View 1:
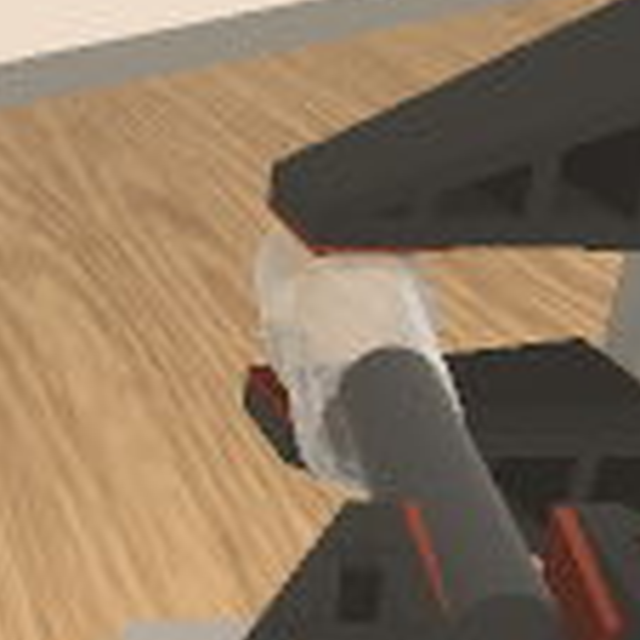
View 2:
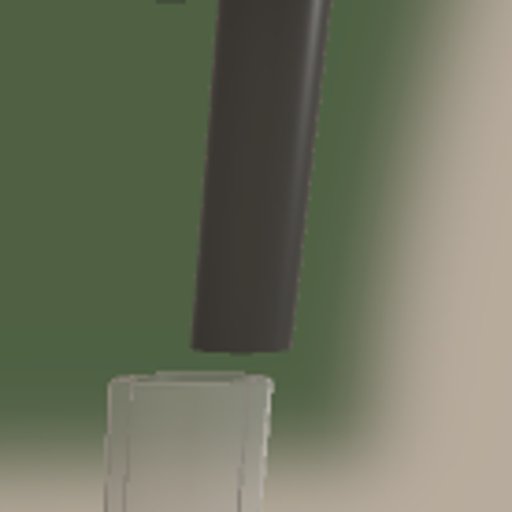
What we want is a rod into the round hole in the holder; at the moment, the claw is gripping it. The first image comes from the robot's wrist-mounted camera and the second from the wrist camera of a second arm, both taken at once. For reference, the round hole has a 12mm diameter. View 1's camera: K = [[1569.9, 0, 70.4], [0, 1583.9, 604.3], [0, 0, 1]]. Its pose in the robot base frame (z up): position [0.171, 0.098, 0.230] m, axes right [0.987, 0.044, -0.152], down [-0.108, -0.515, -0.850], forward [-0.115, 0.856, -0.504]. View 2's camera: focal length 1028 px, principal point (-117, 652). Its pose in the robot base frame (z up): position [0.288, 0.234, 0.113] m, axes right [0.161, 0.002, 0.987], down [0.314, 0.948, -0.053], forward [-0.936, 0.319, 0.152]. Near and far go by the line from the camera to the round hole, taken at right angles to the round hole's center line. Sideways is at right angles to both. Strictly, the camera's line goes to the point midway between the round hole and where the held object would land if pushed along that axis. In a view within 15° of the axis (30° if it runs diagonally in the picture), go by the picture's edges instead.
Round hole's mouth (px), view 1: (379, 428)
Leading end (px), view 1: (386, 394)
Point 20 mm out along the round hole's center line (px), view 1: (407, 531)
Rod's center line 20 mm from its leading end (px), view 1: (432, 496)
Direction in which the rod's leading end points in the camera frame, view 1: [-0.02, -0.54, 0.84]
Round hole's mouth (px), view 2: (189, 378)
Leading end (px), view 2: (240, 347)
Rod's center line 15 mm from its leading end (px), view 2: (255, 186)
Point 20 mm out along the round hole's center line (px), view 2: (202, 164)
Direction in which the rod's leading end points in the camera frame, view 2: [0.03, 0.92, 0.38]
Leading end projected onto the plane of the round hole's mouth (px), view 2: (237, 376)
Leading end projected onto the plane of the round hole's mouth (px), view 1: (383, 381)
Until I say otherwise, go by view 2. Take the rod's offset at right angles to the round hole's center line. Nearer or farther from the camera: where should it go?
nearer
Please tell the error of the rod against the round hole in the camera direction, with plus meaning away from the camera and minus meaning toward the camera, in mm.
+1.7 mm
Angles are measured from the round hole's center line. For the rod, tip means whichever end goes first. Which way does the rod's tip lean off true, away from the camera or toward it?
Away
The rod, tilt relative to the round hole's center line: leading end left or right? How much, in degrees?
1° left
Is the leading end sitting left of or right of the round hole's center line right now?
Right
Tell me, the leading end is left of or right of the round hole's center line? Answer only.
Right
